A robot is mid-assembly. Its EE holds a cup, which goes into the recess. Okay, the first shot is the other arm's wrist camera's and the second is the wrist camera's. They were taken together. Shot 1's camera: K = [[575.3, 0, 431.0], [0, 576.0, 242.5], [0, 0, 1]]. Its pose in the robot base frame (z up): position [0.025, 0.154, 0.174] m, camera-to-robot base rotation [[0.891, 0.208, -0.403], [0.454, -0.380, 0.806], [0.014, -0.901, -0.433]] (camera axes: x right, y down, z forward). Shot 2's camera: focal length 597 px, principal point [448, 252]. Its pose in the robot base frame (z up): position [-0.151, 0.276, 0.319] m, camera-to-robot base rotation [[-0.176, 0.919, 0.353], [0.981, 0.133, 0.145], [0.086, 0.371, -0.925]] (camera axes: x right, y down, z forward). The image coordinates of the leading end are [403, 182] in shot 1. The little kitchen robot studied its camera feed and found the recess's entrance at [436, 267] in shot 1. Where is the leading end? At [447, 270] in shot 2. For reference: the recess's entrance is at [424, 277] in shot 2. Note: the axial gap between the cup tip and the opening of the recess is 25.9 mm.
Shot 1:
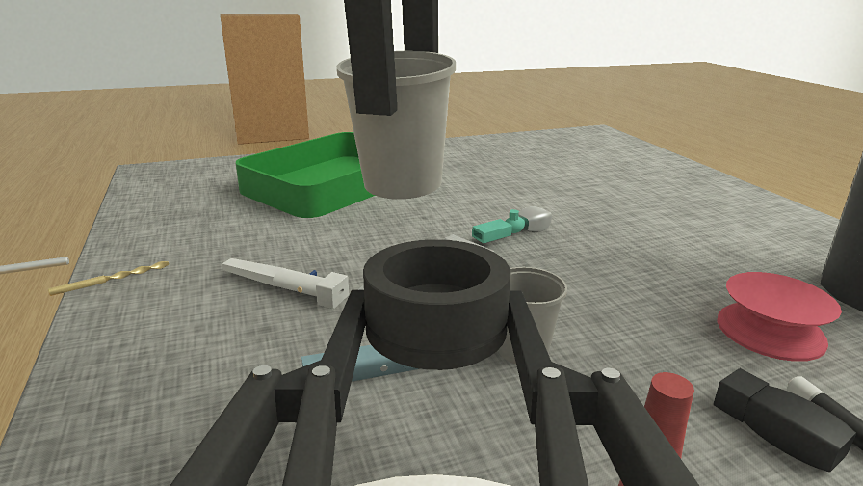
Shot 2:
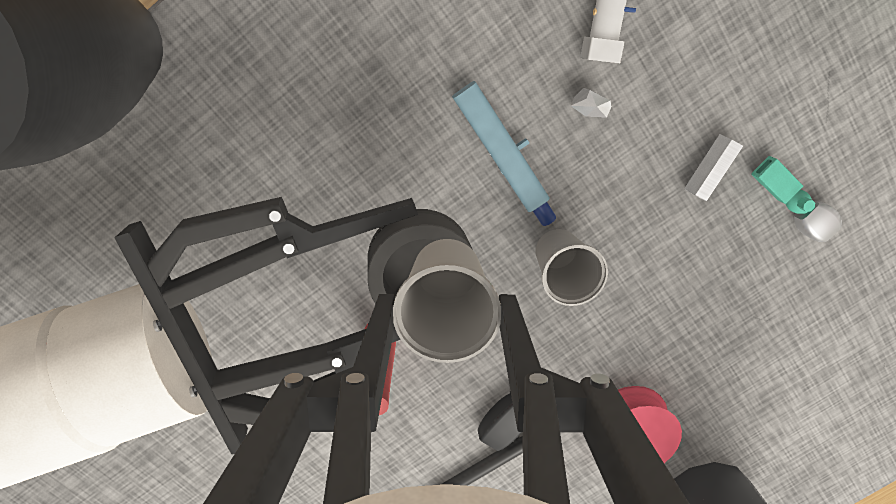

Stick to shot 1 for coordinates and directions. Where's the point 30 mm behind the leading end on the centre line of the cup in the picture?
[397, 91]
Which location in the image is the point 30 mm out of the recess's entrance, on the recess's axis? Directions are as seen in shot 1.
[437, 179]
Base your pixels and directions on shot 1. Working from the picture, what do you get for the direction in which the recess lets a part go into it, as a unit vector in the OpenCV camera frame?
[-0.01, 0.92, 0.39]
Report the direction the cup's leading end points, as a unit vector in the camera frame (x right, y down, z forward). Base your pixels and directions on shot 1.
[0.03, 0.86, 0.50]
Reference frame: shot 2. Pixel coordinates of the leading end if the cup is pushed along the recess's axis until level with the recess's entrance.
[439, 247]
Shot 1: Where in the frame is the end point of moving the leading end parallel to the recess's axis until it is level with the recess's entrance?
[404, 254]
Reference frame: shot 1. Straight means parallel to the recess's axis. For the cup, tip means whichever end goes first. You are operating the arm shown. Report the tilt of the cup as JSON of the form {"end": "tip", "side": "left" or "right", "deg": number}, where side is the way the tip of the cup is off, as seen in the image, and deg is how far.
{"end": "tip", "side": "right", "deg": 2}
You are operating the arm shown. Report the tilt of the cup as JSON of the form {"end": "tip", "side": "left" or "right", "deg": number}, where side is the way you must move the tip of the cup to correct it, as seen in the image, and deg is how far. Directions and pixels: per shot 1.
{"end": "tip", "side": "left", "deg": 2}
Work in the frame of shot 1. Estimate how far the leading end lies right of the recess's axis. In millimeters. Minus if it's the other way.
-11
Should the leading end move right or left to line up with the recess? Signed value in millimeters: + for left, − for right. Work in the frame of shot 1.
-11
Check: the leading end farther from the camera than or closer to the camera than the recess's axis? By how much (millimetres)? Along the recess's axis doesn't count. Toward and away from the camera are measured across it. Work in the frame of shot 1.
Farther, 11 mm
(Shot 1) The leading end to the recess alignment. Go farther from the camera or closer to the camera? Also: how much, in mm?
Closer, 11 mm
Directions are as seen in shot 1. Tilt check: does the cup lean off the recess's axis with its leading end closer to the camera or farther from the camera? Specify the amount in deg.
Farther, 7°
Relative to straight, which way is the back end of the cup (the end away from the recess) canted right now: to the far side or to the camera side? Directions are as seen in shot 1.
Camera side
